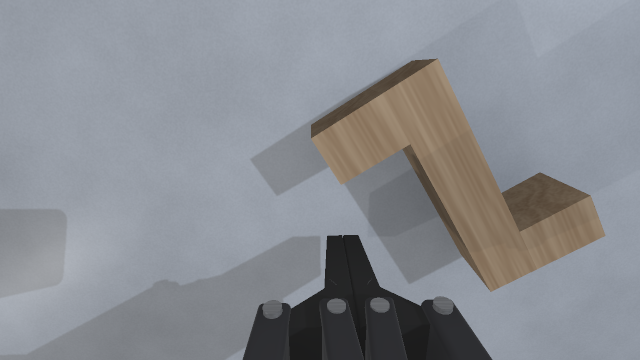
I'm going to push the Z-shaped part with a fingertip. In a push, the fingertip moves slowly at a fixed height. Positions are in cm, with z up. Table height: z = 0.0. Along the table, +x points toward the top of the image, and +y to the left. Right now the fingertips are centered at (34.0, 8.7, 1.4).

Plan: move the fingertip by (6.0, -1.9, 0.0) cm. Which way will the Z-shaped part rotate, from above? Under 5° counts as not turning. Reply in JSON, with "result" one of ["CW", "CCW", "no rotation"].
{"result": "CW"}

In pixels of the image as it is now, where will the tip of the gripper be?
(409, 87)

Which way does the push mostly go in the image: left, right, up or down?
up

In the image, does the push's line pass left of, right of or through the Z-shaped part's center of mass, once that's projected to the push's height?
Left of it
